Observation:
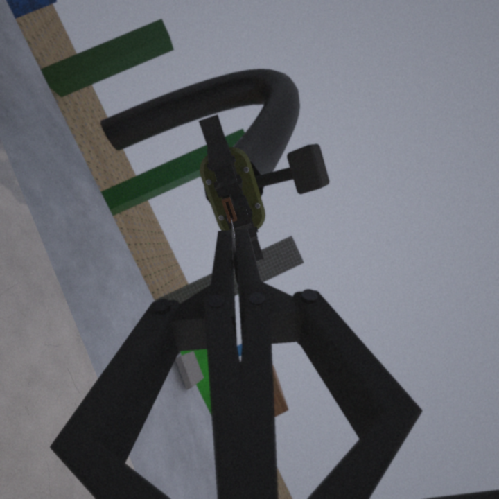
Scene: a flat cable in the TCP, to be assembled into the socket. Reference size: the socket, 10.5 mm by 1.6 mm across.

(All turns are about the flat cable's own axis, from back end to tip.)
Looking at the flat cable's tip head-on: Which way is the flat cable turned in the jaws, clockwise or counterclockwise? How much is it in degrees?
Clockwise, 7°
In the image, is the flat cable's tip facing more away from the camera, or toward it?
Away
